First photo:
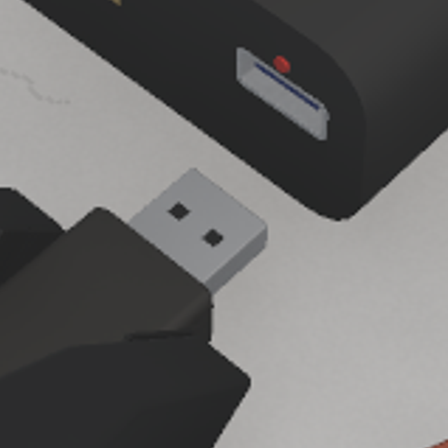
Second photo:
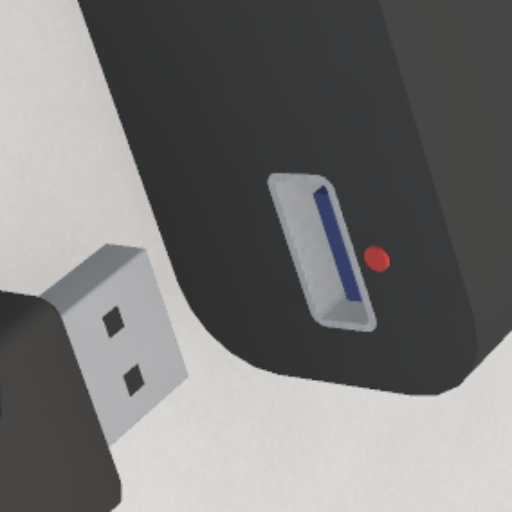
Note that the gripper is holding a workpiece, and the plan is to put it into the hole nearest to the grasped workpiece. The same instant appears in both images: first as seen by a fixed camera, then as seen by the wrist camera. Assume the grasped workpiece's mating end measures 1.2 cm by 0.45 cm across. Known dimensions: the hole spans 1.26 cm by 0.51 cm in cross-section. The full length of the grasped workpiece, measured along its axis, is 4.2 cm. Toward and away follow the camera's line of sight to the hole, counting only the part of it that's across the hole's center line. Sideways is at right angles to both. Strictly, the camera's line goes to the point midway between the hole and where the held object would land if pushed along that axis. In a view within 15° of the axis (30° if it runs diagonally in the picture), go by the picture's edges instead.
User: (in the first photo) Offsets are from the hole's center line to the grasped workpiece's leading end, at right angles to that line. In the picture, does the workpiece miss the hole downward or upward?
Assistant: It misses downward in the picture.

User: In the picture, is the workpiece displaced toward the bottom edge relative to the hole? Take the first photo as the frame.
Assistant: Yes

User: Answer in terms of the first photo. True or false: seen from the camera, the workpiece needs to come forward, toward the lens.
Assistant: True

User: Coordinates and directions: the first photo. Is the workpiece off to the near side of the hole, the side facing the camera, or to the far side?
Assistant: far

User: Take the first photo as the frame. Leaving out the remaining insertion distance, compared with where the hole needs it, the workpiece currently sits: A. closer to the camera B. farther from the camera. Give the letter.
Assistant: B
